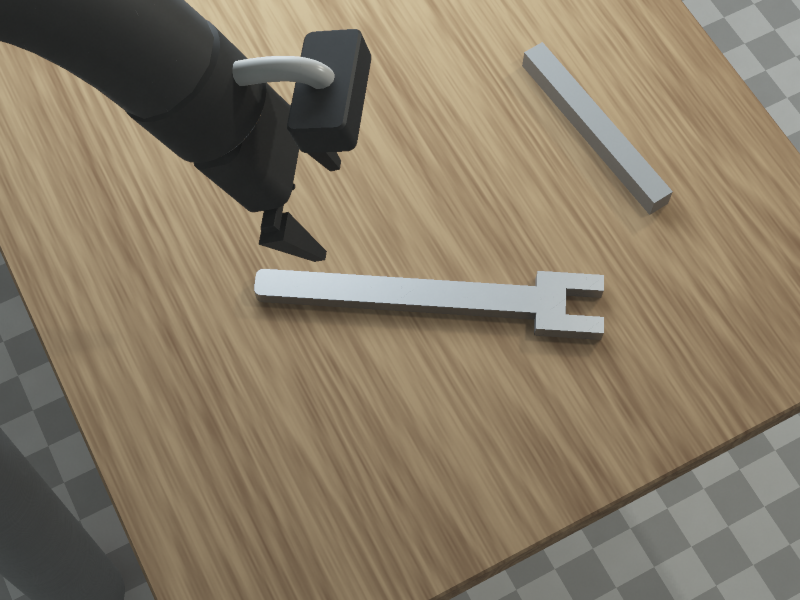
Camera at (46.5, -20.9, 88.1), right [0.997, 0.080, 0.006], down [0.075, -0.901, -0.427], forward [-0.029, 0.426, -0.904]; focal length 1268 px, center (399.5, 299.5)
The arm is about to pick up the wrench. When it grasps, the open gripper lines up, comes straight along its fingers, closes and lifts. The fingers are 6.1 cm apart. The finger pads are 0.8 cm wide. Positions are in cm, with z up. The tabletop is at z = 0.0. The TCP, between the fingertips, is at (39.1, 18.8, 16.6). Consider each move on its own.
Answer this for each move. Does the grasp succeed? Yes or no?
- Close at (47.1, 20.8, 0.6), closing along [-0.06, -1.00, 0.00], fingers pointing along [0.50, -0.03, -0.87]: Yes
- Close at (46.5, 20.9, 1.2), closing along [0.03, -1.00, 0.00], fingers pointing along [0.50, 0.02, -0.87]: Yes
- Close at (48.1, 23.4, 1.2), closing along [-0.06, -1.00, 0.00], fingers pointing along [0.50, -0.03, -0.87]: No
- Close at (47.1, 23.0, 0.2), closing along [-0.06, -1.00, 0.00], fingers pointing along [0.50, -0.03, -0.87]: No
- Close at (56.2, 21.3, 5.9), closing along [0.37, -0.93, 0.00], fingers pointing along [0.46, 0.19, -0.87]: No
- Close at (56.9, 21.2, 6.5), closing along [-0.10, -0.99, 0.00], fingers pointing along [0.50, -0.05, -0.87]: No
